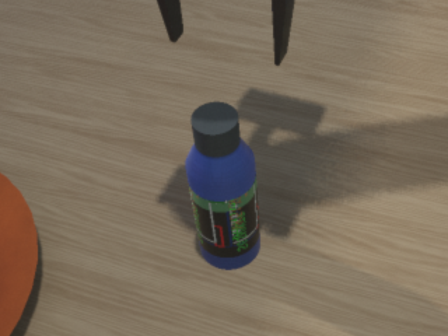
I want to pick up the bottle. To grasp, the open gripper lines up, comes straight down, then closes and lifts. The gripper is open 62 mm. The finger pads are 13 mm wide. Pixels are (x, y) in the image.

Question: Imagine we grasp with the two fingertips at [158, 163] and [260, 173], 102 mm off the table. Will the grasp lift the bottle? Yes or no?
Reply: No
